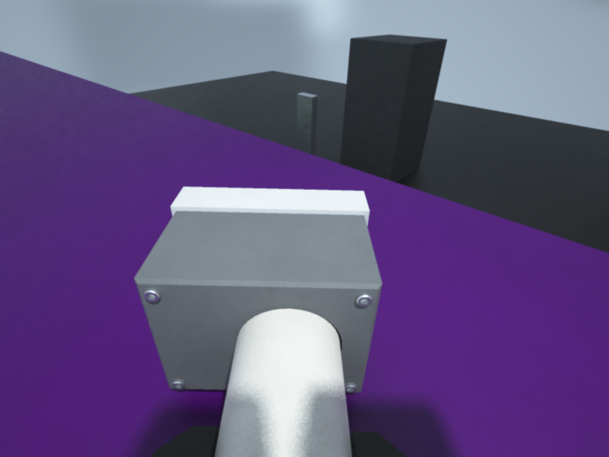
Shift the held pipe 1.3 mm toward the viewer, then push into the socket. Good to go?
Not yet. That move goes the wrong way. Shift the held pipe 1.3 mm away from the viewer. Then slide it straight in.
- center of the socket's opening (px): (289, 346)
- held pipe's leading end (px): (288, 345)
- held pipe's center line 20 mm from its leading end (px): (286, 397)
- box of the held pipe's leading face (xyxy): [237, 309, 339, 375]
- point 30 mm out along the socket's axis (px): (284, 429)
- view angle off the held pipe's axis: 52°
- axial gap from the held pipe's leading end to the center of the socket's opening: 0.4 mm
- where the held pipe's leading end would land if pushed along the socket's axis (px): (288, 344)
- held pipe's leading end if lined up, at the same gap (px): (289, 347)
